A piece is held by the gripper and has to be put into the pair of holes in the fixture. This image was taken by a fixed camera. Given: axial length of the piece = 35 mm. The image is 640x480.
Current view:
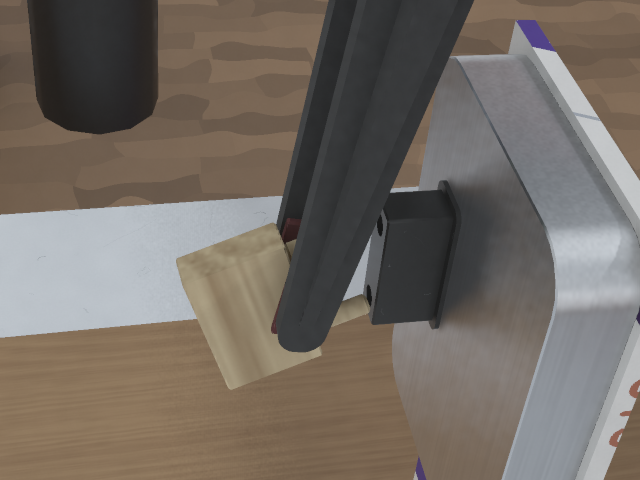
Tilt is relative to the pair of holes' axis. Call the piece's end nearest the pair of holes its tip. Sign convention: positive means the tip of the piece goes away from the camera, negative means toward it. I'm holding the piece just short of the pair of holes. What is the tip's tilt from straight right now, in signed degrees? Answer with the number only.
-8

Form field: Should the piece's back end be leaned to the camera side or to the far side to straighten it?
The back end should be leaned 8° to the camera side.

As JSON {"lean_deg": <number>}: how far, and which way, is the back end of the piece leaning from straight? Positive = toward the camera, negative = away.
{"lean_deg": -8}

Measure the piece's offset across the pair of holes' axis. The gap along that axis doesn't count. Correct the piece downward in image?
No

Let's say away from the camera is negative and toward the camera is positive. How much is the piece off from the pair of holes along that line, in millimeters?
+3.8 mm

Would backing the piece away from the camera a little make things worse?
No

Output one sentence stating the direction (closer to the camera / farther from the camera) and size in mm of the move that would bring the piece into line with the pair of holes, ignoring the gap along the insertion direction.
Move it 3.8 mm farther from the camera.

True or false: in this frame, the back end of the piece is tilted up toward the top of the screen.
False

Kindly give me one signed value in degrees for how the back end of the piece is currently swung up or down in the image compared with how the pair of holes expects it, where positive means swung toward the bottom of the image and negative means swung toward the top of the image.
+17°
